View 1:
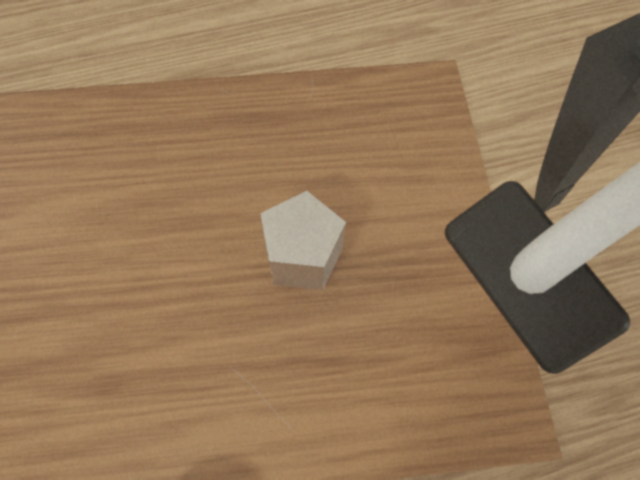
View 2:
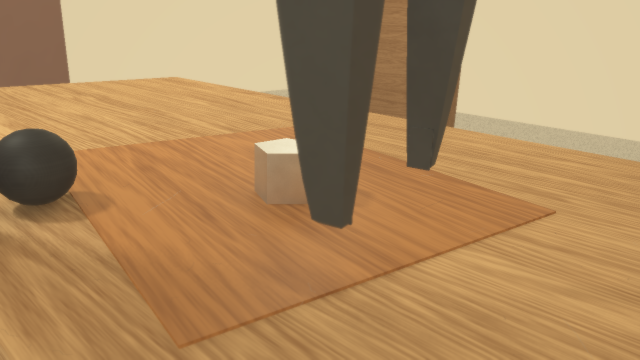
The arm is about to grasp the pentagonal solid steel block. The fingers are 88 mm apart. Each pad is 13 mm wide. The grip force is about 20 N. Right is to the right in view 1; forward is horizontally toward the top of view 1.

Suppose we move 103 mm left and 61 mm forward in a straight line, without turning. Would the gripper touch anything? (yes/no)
no
